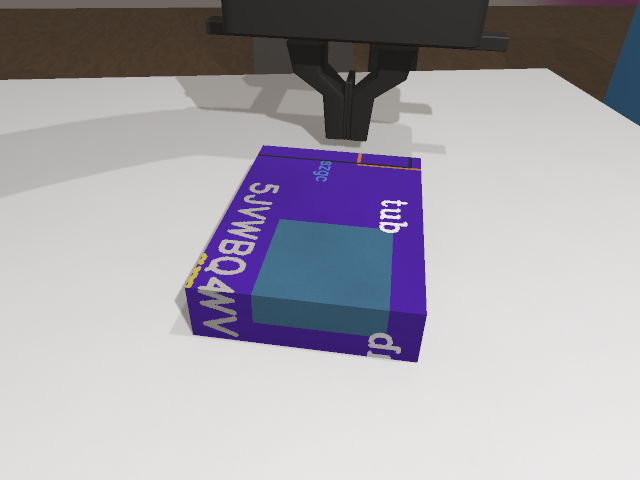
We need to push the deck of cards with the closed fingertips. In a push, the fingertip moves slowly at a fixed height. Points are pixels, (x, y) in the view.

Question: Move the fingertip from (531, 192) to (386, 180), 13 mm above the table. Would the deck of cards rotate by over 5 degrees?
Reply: Yes.
